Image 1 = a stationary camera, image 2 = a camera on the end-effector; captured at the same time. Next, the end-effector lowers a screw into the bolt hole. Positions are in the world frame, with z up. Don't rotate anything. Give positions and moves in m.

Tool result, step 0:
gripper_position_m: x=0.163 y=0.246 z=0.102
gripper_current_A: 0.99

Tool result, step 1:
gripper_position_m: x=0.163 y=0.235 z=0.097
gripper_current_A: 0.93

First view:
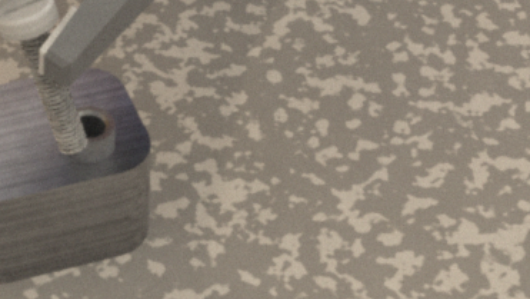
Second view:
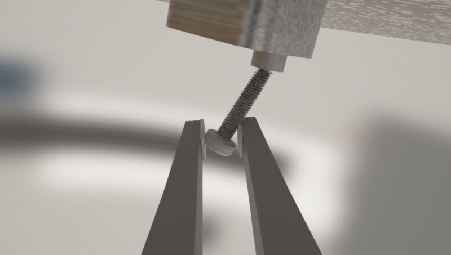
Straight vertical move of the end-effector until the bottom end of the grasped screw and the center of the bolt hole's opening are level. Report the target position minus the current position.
x=0.000 y=0.000 z=-0.001
